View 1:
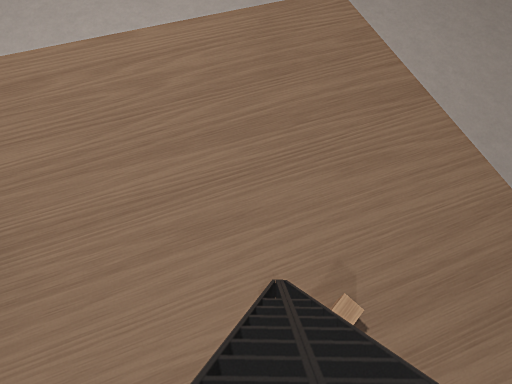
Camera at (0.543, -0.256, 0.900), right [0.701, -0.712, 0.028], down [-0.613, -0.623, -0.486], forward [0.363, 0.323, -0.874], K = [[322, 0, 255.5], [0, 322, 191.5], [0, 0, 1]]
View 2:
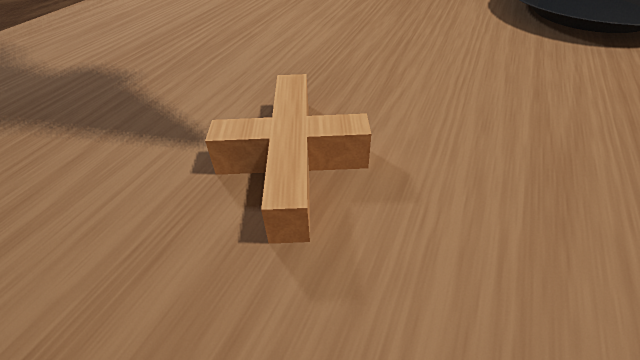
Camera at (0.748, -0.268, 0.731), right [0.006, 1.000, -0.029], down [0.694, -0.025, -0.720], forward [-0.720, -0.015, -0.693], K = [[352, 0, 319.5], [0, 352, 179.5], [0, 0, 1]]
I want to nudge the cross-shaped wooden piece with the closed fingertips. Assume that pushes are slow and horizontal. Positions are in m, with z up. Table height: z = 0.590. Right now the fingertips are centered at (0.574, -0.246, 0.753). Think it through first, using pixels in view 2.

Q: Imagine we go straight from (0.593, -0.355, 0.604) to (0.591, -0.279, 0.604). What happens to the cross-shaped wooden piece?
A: Center of mass: (290, 144)
Path: (171, 156) to (304, 150)
Looking along the push, its line passes 0.008 m right of the center of mass.
Pushing on the right turns it counterclockwise.
Answer: It slides, and turns counterclockwise by about 20° (seen from above).
